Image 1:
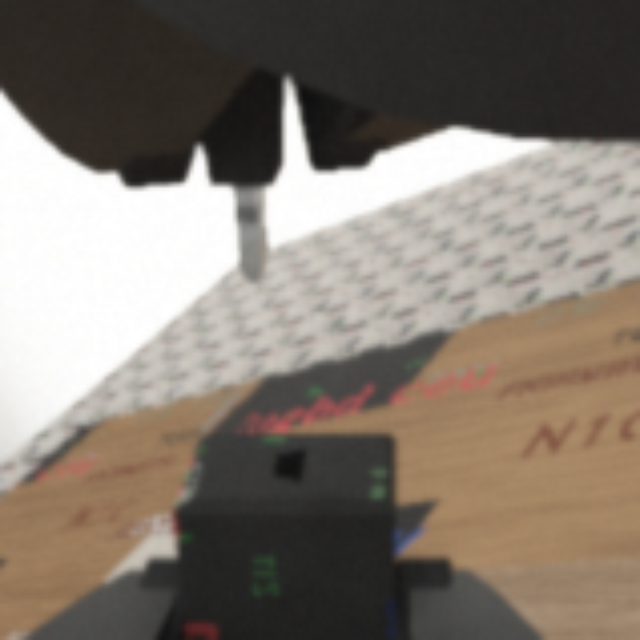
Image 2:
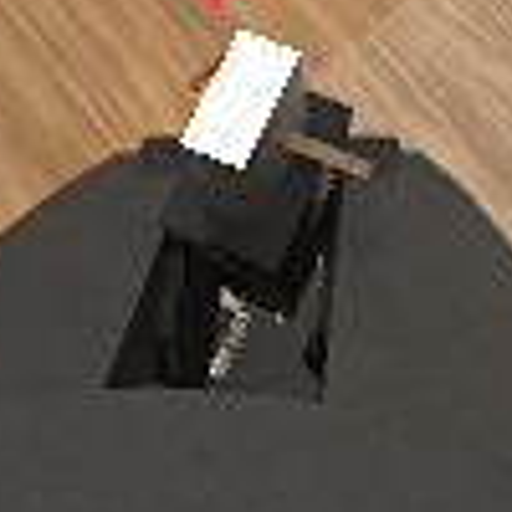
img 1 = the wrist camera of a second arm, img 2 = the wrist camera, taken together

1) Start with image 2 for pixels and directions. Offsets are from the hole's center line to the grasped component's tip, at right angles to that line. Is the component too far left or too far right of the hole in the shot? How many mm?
Left, 2.4 mm

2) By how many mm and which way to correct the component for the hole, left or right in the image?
2.4 mm right
